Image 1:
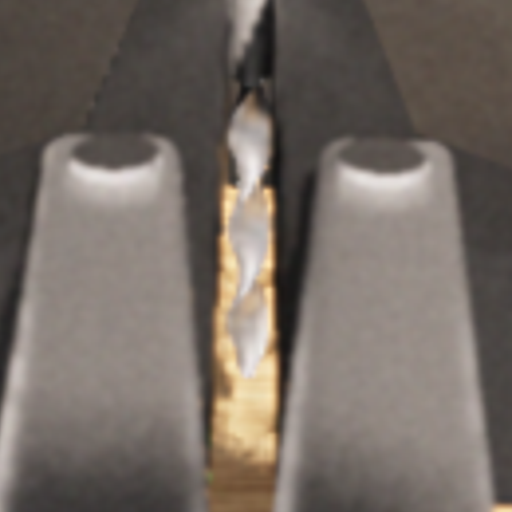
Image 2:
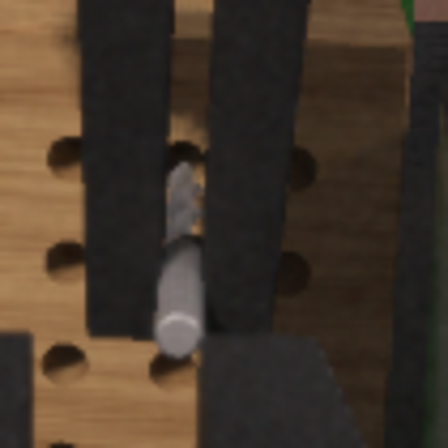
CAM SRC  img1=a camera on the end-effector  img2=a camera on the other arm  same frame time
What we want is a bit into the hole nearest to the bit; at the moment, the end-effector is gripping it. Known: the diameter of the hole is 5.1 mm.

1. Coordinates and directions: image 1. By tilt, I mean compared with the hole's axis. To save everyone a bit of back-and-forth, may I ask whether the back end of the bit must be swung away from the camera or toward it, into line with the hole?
Away
